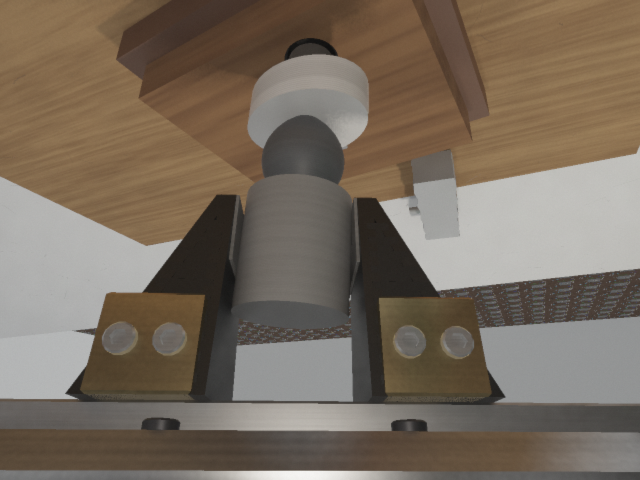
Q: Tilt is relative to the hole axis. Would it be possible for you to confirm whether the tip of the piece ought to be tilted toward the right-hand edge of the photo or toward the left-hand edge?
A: It ought to be tilted toward the left-hand edge.

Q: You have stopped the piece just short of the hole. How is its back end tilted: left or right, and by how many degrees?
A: Left, 2°

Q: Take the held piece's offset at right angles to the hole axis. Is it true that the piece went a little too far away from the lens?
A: No
